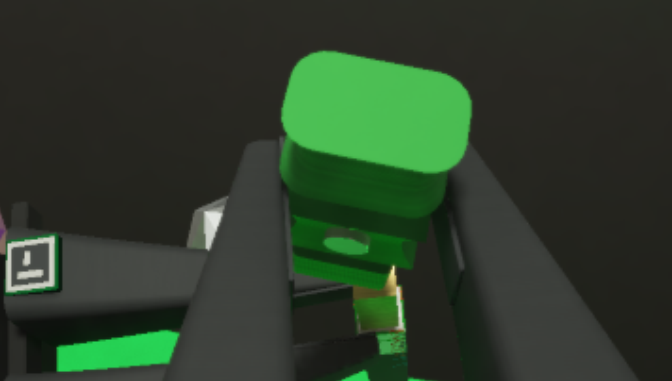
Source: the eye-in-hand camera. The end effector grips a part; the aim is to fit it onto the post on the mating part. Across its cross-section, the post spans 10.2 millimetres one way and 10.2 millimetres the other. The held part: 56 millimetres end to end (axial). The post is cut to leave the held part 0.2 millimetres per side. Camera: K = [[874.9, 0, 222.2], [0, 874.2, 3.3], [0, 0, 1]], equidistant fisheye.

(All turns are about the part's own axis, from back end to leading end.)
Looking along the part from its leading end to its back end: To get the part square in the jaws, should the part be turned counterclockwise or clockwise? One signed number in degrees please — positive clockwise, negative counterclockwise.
+16
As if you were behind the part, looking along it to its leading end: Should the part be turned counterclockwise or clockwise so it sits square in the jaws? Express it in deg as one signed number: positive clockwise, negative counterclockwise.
-16
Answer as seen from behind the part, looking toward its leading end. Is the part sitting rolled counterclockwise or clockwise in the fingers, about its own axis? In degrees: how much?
16 degrees clockwise
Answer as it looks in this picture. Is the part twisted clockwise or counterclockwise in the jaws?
clockwise
